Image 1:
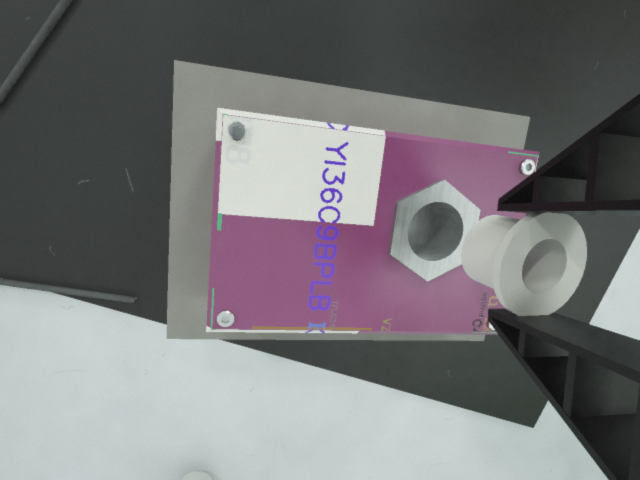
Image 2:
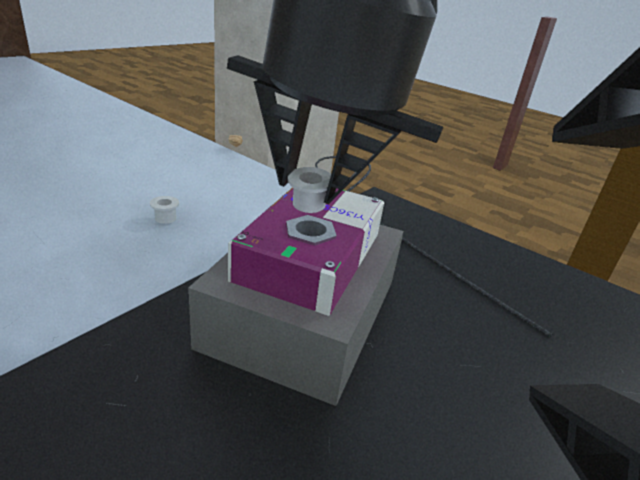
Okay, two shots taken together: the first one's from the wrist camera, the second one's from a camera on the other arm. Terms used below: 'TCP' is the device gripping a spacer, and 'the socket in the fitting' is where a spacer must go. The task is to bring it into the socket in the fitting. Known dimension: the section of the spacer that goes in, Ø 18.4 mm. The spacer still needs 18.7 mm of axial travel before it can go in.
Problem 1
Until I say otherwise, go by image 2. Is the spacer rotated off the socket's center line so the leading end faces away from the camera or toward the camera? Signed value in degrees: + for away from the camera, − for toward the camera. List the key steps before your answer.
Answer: Leading end at (309, 203)
10 mm back along its center line: (310, 188)
If it were straight, that would be at (310, 187)
The difference has a component of 0.8 px toward the camera
At about 0.77 px/mm, that's 0.8 / 0.77 = 1.0 mm
Its tail end leans asin(1.0 / 10) = 6° that way, so its leading end points away from the camera
So: 6
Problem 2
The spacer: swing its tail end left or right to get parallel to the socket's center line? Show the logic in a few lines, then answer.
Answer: Leading end at (309, 203)
10 mm back along its center line: (310, 188)
If it were straight, that would be at (310, 187)
The difference has a component of 0.6 px left
At about 1.81 px/mm, that's 0.6 / 1.81 = 0.3 mm
Its tail end leans asin(0.3 / 10) = 2° that way, so its leading end points right
So: Right
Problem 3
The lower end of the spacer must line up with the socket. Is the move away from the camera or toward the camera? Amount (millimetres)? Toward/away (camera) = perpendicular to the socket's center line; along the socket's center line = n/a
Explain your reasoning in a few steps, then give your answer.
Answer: Image 2: leading end at (309, 203), socket at (311, 228)
Image 1: leading end at (490, 249), socket at (436, 231)
Let g be the gap along the axis, d the offset away from image 2's camera, and s the offset to the right in image 2
s ≈ -2.6 mm
In image 2 it looks 13.6 mm out along the axis: 0.87 g + 0.5 d = 13.6
In image 1 it looks 14.5 mm out along the axis: 0.51 g - 0.71 d - 0.48 s = 14.5
Solving: g = 18.7 mm, d = -5.3 mm
So: Away, 5.3 mm
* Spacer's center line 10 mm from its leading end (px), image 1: (520, 259)
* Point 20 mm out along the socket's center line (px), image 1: (474, 246)
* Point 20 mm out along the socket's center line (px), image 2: (314, 198)
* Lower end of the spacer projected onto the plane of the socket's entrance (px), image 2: (306, 232)
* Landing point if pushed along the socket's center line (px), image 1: (452, 235)
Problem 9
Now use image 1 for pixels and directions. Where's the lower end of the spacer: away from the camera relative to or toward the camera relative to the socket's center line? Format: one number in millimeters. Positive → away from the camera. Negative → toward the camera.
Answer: 5.8
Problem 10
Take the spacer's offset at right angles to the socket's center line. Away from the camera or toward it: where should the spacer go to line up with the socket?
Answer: Toward it
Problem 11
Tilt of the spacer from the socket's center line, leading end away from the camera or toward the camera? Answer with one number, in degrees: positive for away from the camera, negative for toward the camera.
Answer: -6
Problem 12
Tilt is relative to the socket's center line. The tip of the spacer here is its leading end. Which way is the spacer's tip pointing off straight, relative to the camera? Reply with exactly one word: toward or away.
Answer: toward
